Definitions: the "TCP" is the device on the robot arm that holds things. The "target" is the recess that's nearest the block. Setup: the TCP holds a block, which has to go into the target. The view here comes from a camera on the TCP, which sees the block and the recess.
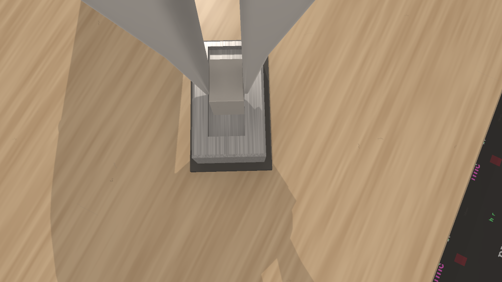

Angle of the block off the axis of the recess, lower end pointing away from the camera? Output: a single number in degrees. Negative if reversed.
0
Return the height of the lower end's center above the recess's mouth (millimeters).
27.7 mm
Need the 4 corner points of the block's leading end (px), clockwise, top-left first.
(213, 77), (243, 77), (244, 114), (213, 115)
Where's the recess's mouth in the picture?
(226, 114)
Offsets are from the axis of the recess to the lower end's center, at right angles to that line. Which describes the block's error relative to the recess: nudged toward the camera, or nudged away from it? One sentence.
It's nudged away from the camera.
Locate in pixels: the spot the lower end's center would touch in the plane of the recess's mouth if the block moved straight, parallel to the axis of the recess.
(231, 109)
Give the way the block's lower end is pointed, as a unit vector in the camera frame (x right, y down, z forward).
[-0.01, 0.20, 0.98]
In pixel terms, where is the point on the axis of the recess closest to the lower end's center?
(223, 101)
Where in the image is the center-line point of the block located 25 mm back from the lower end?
(226, 79)
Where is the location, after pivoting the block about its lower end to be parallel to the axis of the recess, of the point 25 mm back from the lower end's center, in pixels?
(226, 79)
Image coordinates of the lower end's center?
(228, 95)
